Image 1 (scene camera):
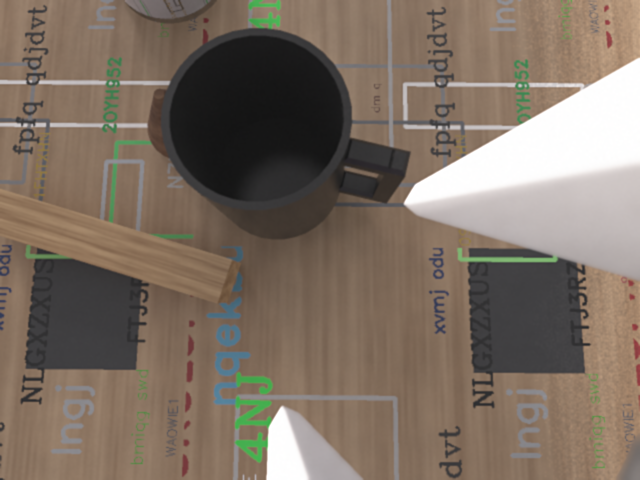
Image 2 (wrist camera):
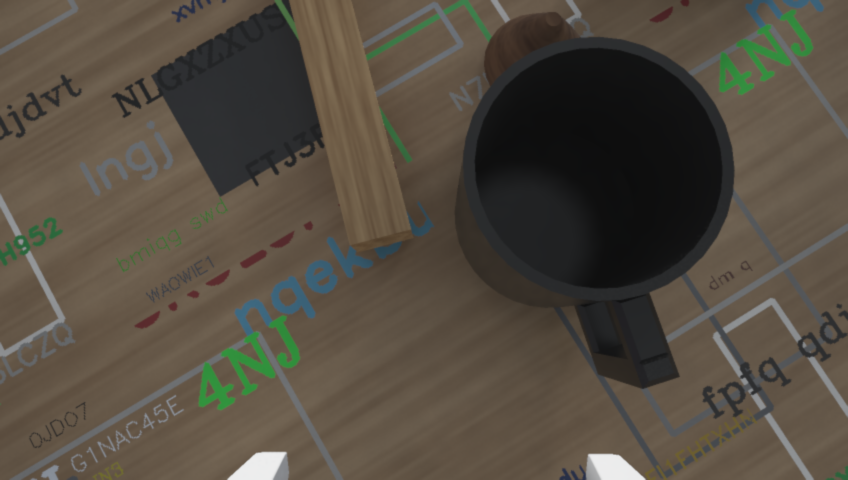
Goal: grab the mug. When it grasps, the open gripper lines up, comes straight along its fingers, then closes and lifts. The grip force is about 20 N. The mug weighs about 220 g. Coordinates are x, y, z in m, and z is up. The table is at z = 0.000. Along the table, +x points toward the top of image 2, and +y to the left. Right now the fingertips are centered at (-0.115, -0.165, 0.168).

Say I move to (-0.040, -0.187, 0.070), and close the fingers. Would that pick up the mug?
Yes

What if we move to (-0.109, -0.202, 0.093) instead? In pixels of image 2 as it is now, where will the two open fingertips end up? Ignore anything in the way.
(482, 379) and (657, 379)

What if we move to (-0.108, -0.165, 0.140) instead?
(319, 395) and (554, 396)

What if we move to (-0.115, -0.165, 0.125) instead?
(330, 422) and (543, 423)

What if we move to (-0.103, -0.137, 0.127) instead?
(211, 368) and (422, 368)

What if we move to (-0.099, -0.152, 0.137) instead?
(264, 350) and (491, 350)
